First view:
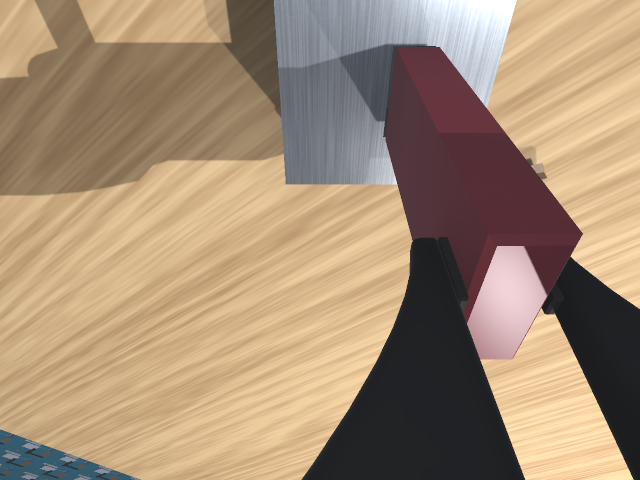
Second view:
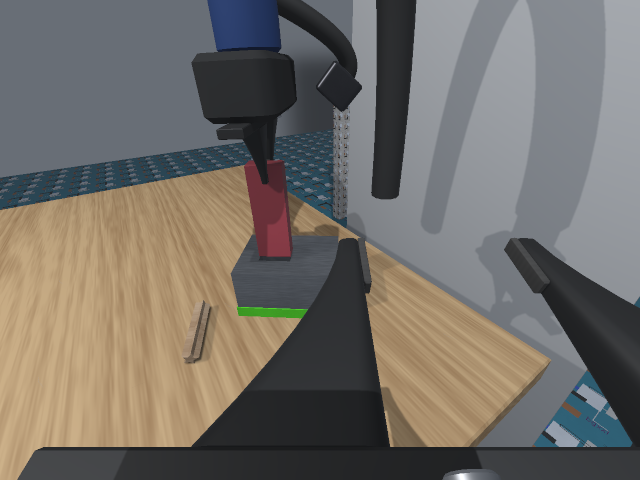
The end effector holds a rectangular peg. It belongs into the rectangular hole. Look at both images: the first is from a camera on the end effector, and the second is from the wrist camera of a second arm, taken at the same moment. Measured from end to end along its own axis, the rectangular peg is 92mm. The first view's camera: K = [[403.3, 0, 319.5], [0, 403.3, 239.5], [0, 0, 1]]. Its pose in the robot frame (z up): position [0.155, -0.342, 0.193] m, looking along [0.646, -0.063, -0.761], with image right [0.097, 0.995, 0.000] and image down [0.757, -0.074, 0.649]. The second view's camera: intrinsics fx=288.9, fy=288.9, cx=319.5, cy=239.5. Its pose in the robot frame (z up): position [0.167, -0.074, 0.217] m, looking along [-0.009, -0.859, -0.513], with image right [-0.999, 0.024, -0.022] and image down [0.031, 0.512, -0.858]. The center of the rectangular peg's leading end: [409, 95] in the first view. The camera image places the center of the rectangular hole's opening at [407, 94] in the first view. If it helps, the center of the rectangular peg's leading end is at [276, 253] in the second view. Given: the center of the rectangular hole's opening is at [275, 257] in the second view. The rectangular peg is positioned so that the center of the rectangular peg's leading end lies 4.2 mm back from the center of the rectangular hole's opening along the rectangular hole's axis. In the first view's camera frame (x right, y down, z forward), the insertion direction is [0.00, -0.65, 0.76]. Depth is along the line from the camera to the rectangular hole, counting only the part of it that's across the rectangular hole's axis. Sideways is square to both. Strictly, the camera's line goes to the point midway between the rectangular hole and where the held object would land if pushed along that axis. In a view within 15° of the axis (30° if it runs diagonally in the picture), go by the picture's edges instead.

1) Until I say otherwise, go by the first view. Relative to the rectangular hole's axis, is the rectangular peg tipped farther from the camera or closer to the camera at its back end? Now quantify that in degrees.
farther, 1°
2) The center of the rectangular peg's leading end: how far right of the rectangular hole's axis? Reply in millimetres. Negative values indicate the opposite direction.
1
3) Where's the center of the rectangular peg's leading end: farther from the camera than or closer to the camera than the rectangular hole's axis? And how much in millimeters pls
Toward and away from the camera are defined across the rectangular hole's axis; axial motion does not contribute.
closer, 1 mm
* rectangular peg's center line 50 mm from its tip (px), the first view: [445, 175]
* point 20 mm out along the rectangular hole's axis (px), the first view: [418, 119]
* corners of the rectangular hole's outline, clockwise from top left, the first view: [393, 46], [435, 46], [420, 137], [383, 137]
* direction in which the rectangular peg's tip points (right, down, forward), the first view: [0.00, -0.66, 0.75]
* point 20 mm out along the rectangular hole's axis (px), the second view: [273, 240]
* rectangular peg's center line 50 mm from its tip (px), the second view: [270, 208]
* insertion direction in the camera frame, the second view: [0.02, 0.86, 0.51]
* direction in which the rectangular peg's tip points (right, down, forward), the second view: [0.03, 0.86, 0.52]
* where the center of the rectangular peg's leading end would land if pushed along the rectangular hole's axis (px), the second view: [276, 256]
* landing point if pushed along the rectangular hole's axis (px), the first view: [407, 91]
